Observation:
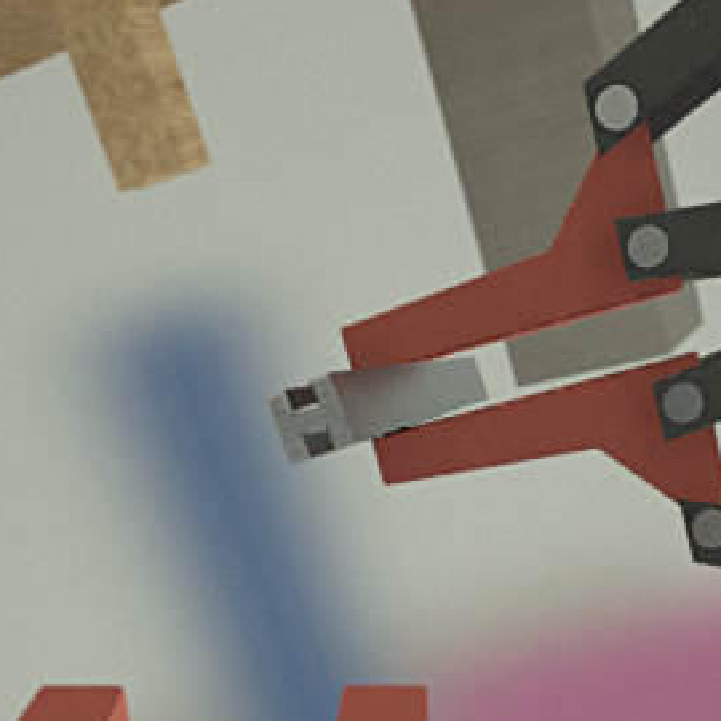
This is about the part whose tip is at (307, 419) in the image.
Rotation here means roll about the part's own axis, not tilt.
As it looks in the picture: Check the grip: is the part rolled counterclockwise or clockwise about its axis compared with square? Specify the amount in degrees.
5° counterclockwise

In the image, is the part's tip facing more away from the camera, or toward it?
Toward
